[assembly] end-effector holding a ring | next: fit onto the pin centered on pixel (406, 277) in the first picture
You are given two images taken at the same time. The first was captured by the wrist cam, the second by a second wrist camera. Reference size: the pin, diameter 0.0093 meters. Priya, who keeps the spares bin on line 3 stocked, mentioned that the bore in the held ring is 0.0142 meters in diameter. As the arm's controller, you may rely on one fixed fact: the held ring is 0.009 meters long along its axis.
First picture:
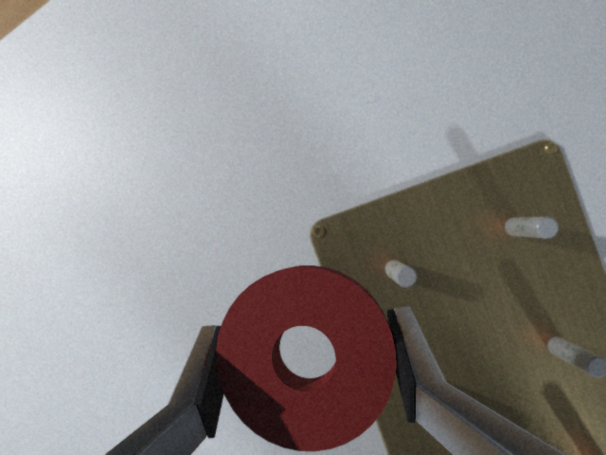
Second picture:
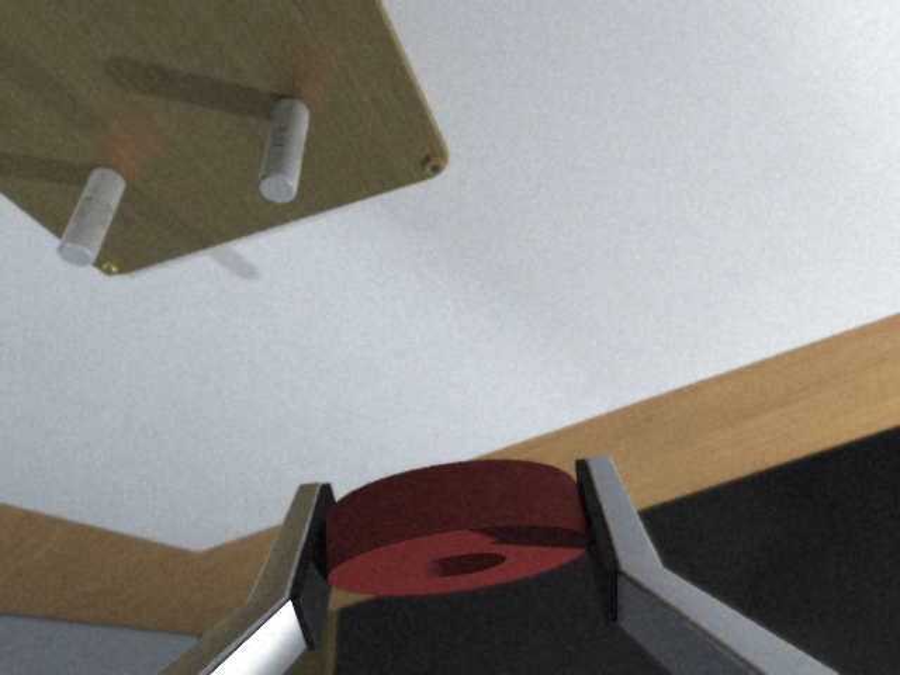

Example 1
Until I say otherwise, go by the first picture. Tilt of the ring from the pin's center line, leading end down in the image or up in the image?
down
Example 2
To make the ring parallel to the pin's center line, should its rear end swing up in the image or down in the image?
down
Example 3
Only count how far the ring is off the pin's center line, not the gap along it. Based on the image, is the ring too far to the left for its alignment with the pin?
Yes
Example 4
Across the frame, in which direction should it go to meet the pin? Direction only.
right
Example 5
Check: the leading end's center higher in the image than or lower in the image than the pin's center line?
lower
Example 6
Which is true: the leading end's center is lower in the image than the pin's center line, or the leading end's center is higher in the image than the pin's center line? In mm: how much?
lower, 6.2 mm
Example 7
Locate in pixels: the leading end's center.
(308,348)
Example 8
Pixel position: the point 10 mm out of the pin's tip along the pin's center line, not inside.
(411,280)
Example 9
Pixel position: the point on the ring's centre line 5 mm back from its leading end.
(305,353)
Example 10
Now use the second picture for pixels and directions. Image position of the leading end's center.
(452,506)
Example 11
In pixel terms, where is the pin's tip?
(276,190)
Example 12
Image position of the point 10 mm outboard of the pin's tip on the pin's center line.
(271,218)
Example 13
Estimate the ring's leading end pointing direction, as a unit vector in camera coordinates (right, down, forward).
[-0.13, -0.84, 0.53]
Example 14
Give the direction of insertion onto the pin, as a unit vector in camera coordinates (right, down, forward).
[-0.03, -0.81, 0.58]
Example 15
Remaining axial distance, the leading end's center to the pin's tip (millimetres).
83.8 mm
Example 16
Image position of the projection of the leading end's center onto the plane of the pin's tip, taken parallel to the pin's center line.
(441,165)
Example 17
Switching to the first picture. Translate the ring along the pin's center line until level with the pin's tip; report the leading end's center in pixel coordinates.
(313,290)
